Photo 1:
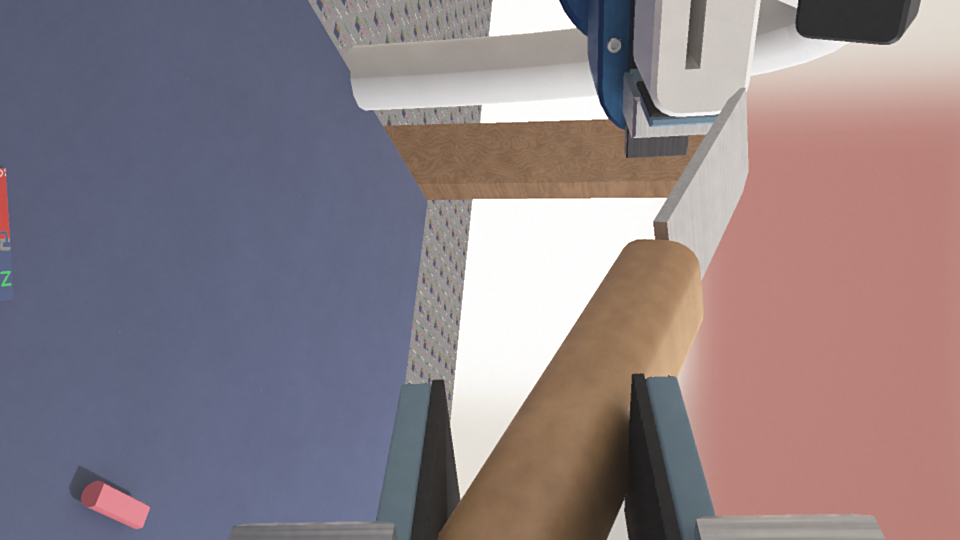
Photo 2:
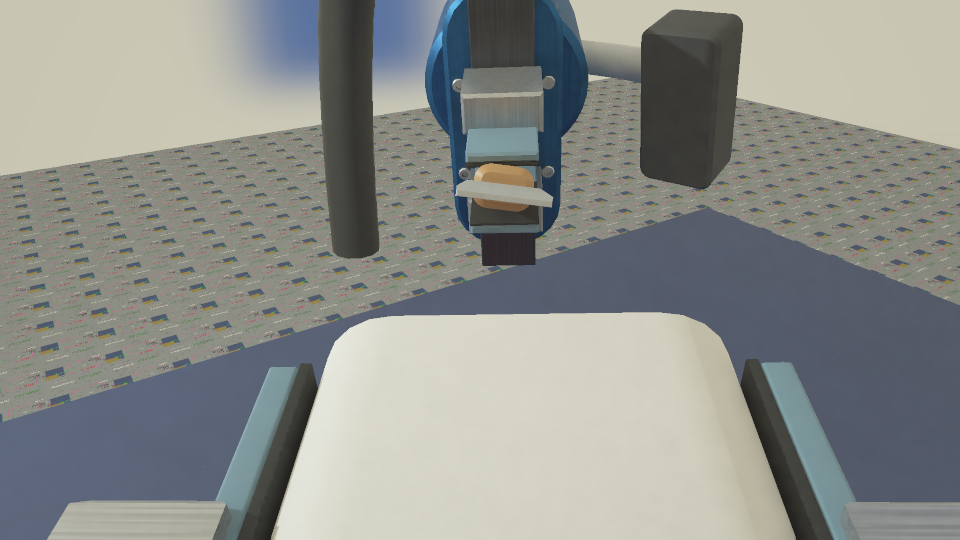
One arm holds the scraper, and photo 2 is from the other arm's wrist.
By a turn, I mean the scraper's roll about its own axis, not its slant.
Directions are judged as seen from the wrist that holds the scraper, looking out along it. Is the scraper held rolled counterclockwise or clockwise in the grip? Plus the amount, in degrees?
9 degrees counterclockwise

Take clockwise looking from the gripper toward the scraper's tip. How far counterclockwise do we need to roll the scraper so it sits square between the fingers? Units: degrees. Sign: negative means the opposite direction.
-9

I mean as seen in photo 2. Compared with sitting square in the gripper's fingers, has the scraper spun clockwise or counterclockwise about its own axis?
clockwise

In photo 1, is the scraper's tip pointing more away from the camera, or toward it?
away
